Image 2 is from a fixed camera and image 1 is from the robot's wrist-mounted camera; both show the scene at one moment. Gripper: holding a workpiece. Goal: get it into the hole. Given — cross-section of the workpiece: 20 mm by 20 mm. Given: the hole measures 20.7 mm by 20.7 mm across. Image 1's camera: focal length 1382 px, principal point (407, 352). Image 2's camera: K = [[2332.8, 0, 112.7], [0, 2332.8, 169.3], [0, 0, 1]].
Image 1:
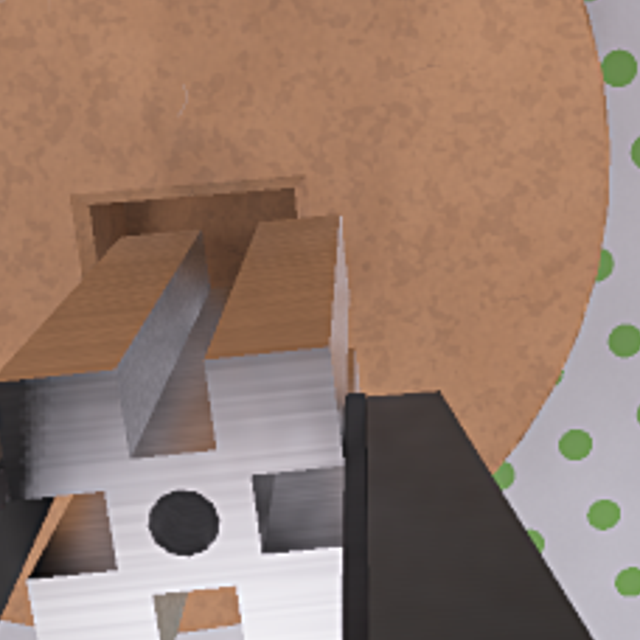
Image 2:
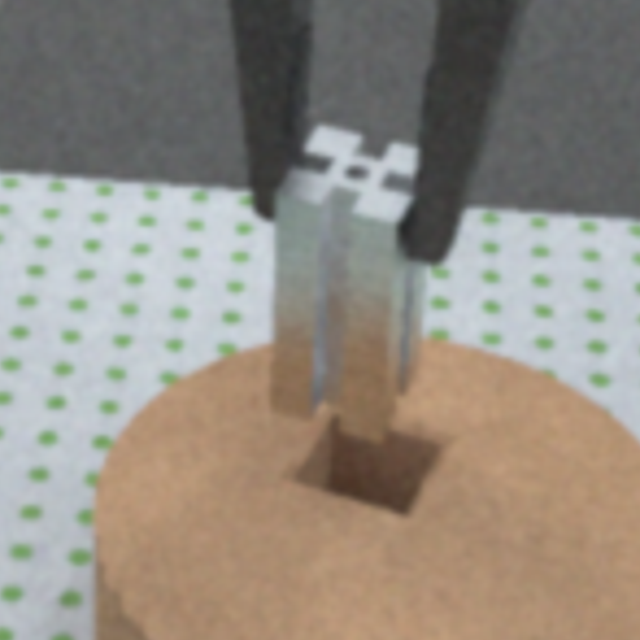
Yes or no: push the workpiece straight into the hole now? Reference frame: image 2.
No. Swing the workpiece's rear end 2° further from the camera, pivoting on its tip. Shift the workpiece 5 mm to the right and 2 mm nearer to the camera. Then guide it straight in.
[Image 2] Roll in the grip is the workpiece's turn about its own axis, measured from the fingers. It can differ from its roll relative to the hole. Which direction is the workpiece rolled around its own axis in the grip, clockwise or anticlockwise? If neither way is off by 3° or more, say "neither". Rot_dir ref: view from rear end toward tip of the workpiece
neither
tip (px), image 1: (244, 331)
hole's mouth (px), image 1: (202, 298)
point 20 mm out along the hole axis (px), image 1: (178, 360)
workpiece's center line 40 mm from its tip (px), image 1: (195, 485)
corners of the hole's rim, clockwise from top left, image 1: (86, 207), (293, 190), (314, 386), (115, 402)
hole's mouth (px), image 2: (369, 456)
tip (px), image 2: (345, 390)
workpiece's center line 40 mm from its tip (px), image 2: (355, 204)
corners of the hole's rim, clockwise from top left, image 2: (334, 405), (445, 438), (405, 510), (291, 475)
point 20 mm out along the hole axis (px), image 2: (376, 366)
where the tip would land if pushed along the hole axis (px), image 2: (340, 448)
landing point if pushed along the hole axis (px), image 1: (254, 294)
